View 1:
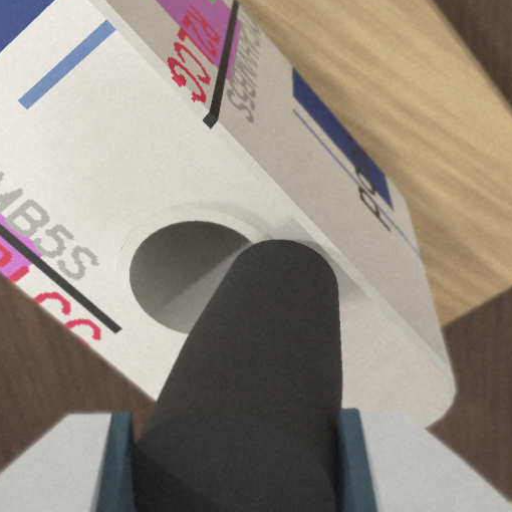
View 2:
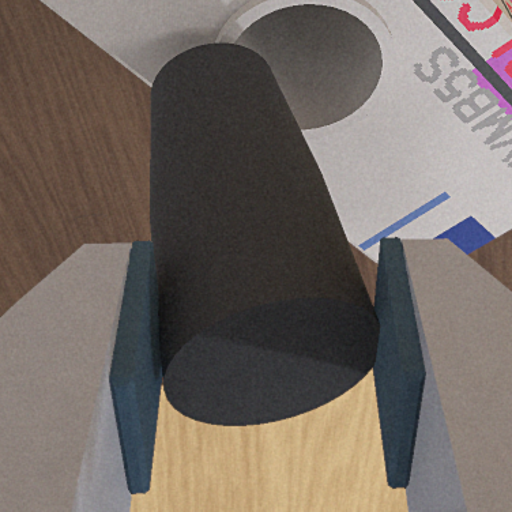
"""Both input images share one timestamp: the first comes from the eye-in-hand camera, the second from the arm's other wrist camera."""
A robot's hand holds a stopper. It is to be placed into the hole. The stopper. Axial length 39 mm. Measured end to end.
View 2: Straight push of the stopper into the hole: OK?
Not yet. Swing the stopper's tail end 8° left and 4° toward the camera, pivoting on its tip. Shift the stopper 12.2 mm right. Then slide it straight in.
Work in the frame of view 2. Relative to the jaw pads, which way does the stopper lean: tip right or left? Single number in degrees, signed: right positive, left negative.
-11
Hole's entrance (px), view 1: (199, 281)
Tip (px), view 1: (282, 288)
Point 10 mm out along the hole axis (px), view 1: (192, 324)
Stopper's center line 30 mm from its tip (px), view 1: (244, 435)
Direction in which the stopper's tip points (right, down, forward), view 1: [0.17, -0.44, 0.88]
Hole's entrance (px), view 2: (304, 70)
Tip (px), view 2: (212, 91)
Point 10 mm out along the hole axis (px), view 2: (313, 120)
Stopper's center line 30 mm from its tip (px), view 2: (258, 289)
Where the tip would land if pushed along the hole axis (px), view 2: (212, 79)
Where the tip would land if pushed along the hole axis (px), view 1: (282, 278)
